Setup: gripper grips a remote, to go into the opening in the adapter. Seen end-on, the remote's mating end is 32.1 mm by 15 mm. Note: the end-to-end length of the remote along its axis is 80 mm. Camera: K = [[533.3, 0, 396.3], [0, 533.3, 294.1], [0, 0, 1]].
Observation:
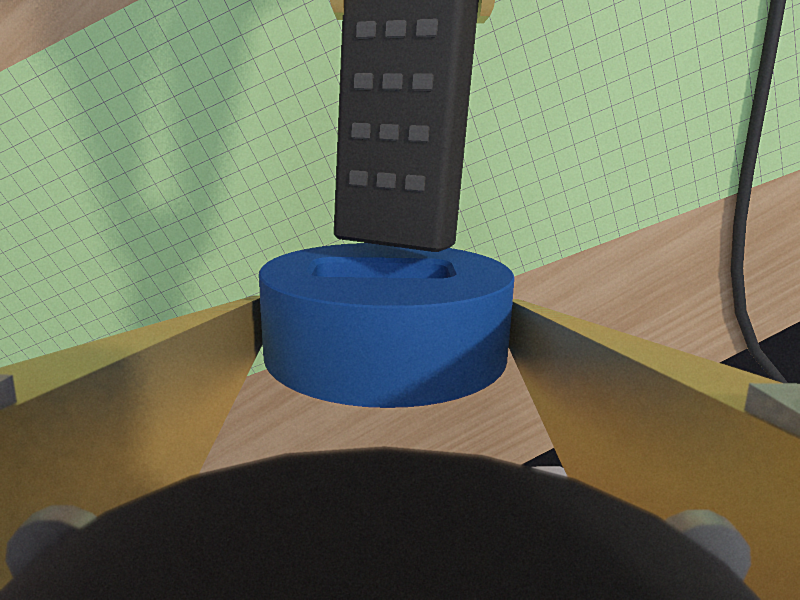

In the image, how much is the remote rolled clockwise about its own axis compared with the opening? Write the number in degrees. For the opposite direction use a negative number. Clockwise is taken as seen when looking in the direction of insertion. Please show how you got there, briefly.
Across its tip, its midline runs from (347, 236) to (444, 249)
Matched to the opening, that would run from (340, 239) to (446, 246)
So it's rolled about 24° clockwise
=> 24
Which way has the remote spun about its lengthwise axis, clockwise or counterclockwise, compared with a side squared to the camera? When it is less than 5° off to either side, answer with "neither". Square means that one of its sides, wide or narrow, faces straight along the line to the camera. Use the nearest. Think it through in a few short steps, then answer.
Across its tip, its midline runs from (347, 236) to (444, 249)
Square to the camera, that would run from (340, 239) to (447, 246)
So it's rolled about 23° clockwise
=> clockwise
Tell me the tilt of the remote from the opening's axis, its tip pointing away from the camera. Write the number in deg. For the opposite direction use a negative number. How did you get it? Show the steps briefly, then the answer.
If it were straight, the remote would be seen about 79° from end-on
It's seen about 82° from end-on
Its rear end leans 82 - 79 = 3° away from the camera, so its tip points towards the camera
=> -3
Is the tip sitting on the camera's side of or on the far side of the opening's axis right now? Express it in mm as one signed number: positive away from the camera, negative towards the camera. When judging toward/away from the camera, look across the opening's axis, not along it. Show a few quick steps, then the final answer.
Tip at (393, 243), opening at (381, 266)
Gap along the axis ≈ 5.4 mm
Pushed straight in, it lands at (393, 262)
Its miss has a component of 5.1 px away from the camera
Scale that way ≈ 0.86 px/mm
Offset = 5.1 / 0.86 = 5.9 mm
=> 5.9
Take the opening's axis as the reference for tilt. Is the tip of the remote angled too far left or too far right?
Too far left
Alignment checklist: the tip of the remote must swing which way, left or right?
right
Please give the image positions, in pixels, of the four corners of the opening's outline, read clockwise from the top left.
(318, 257), (445, 259), (453, 277), (308, 275)
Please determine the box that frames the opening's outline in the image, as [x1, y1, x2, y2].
[308, 257, 453, 277]
